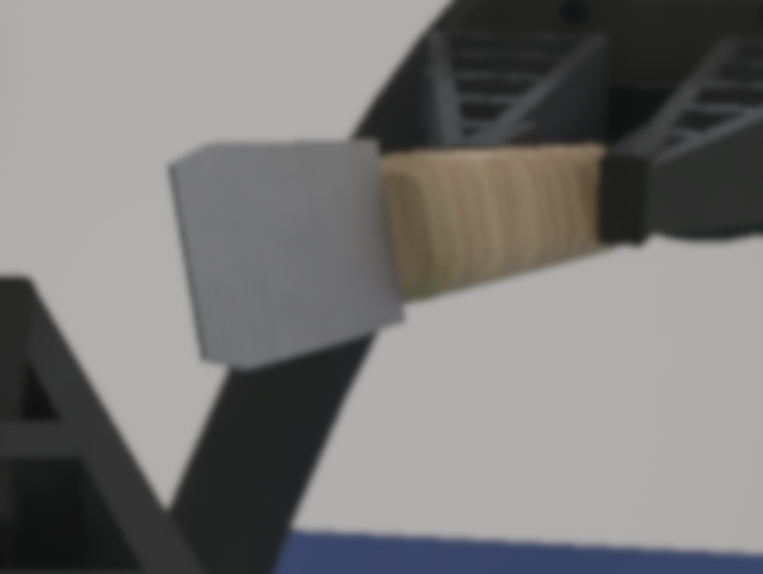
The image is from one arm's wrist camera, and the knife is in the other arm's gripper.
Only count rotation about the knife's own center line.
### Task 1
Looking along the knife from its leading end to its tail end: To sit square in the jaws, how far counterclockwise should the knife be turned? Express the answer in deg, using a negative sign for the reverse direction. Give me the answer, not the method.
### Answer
-13

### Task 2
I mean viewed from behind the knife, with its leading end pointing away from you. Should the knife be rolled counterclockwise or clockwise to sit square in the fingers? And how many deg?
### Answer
13° counterclockwise
